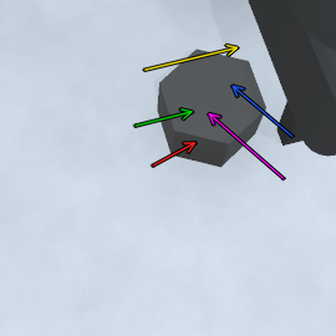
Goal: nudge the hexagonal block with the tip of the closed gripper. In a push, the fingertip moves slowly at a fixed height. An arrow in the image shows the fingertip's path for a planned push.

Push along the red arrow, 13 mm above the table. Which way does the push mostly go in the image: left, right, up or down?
right

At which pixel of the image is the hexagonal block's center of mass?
(209, 109)

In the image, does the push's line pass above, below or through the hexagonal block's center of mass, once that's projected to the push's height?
Below it

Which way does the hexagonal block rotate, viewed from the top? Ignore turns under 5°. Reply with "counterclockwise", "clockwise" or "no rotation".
counterclockwise
